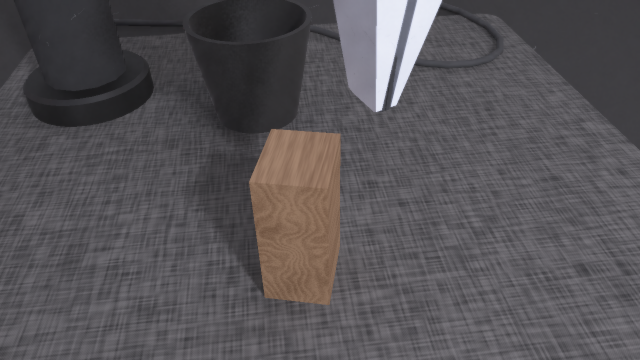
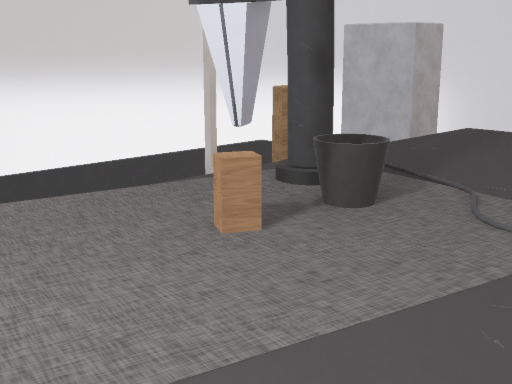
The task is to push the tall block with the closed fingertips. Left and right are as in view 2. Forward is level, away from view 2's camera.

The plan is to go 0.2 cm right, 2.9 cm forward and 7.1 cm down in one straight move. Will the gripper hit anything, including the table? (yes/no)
yes
